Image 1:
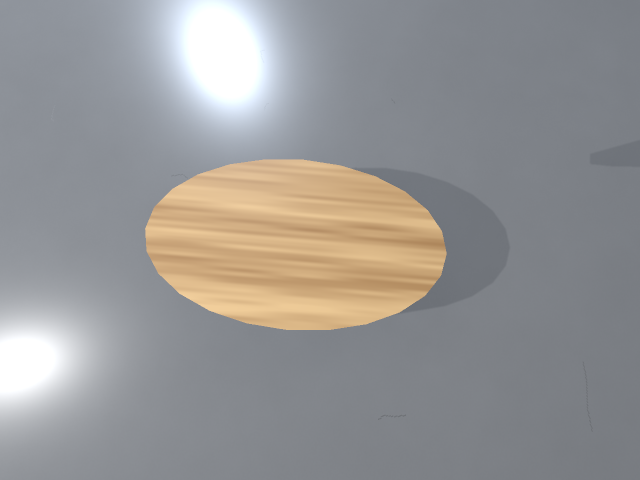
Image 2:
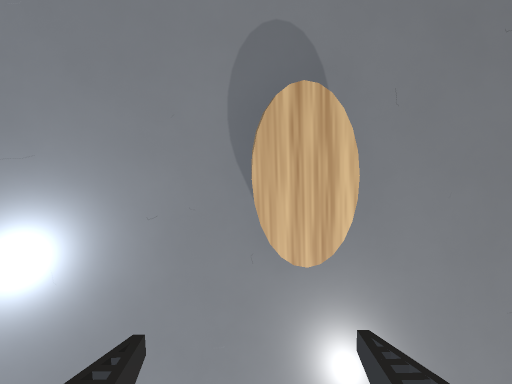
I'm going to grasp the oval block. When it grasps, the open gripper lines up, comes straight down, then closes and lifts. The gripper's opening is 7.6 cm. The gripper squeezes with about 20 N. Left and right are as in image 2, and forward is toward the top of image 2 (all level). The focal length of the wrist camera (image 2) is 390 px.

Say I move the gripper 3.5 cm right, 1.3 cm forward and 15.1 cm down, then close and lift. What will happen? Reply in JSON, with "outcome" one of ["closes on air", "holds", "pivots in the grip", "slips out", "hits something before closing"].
{"outcome": "holds"}

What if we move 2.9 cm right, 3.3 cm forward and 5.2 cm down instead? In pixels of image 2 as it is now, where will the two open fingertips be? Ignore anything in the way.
(232, 220) and (390, 218)

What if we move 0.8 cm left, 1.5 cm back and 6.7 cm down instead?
(165, 300) and (307, 298)
